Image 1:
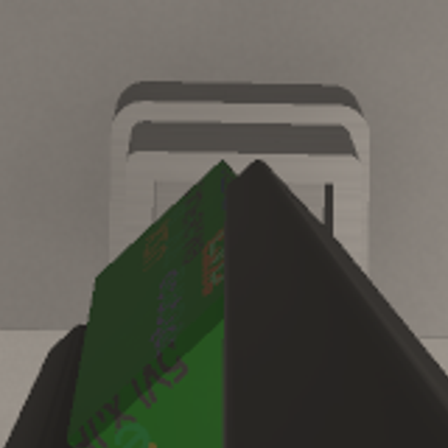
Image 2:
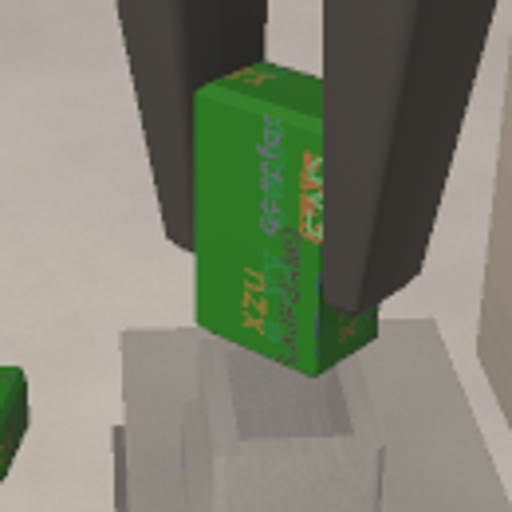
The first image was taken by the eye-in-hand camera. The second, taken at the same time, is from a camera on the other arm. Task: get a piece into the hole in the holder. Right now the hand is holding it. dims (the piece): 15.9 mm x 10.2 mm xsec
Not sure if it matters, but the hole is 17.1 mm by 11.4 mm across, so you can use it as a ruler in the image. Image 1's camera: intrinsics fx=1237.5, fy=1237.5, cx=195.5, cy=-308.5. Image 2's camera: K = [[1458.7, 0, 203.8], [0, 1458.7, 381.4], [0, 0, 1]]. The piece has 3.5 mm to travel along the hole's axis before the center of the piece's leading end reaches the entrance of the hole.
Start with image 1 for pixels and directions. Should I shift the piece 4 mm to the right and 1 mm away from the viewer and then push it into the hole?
No. Twist the piece 44.0° clockwise, as seen from its tail end. Then make that move, and push it straight in.

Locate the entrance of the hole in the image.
(242, 242)

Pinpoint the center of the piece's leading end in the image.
(196, 254)

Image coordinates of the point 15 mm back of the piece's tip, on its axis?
(197, 336)

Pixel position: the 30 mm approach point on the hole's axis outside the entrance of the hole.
(258, 423)

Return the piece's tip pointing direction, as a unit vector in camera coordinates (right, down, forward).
[0.00, 0.02, 1.00]

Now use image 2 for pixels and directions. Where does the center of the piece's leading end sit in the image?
(285, 339)

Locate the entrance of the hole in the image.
(286, 390)

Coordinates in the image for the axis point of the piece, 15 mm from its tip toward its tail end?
(289, 207)

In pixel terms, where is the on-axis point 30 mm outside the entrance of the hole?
(295, 114)

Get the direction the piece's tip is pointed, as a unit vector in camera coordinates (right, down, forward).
[0.00, 0.85, 0.53]

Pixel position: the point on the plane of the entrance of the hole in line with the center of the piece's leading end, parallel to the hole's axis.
(284, 368)

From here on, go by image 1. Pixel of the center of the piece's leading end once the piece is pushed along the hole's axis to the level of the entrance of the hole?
(196, 238)

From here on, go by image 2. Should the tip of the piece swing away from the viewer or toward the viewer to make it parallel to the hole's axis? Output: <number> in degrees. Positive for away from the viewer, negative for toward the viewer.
0.0
